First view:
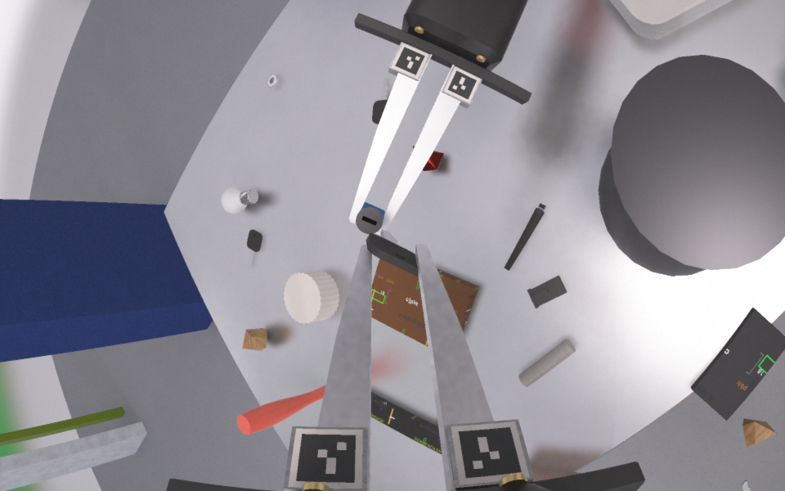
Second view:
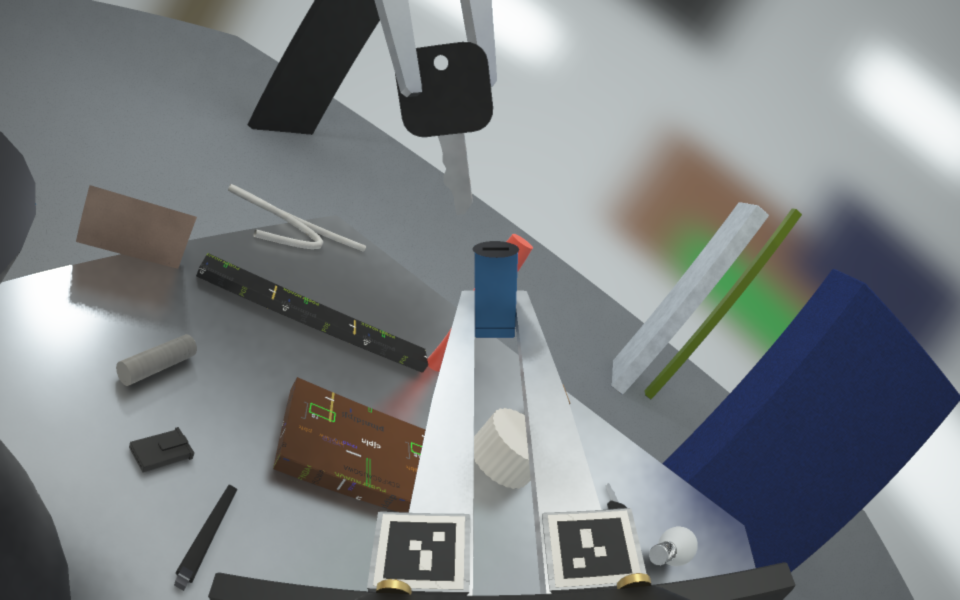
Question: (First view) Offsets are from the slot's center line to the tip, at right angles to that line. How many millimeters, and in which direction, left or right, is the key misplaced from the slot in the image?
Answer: 8.9 mm, right

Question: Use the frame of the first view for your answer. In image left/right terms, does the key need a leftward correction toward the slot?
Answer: Yes

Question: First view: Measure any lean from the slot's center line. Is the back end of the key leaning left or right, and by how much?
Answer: Right, 7°

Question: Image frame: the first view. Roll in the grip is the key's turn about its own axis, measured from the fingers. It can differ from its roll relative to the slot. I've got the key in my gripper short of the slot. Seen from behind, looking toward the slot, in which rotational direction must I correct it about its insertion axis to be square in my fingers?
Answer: Counter-clockwise

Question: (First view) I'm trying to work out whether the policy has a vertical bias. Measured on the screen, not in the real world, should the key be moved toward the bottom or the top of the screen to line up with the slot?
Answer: Top

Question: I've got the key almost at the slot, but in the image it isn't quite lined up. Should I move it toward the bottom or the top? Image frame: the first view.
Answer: top
